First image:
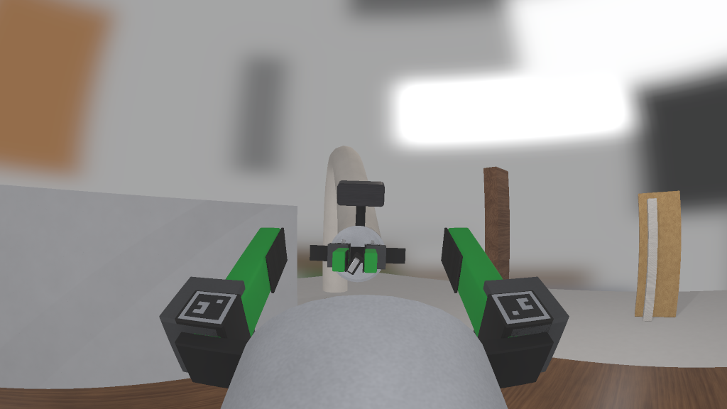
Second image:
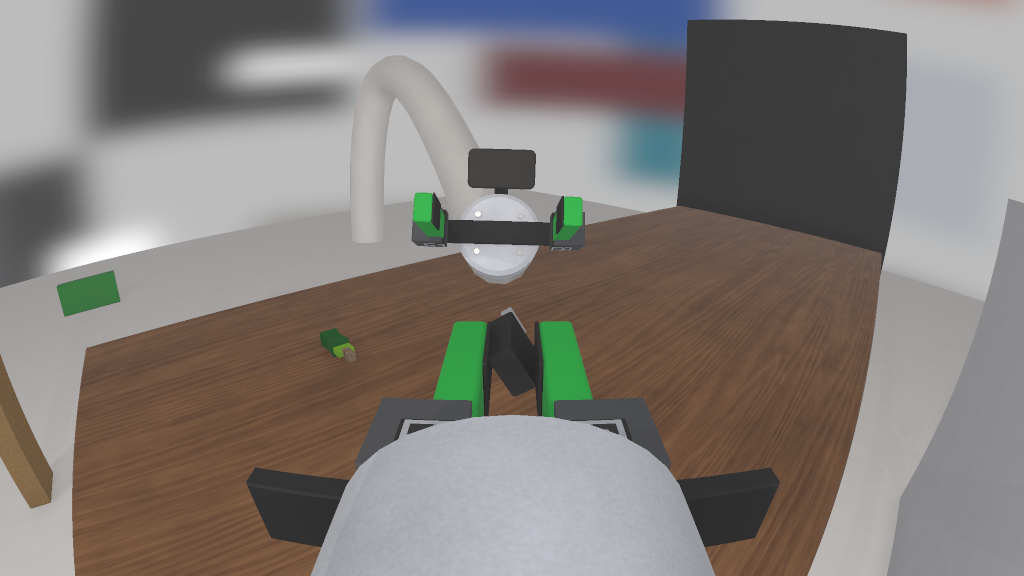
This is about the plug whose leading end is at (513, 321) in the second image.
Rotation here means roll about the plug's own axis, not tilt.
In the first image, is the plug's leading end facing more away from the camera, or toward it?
Toward
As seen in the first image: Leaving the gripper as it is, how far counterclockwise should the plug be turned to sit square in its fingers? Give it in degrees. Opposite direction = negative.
30
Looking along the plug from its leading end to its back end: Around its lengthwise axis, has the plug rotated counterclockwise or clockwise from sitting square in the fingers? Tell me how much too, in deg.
30° clockwise
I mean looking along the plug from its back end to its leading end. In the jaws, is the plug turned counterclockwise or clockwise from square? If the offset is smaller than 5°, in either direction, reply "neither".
Counterclockwise
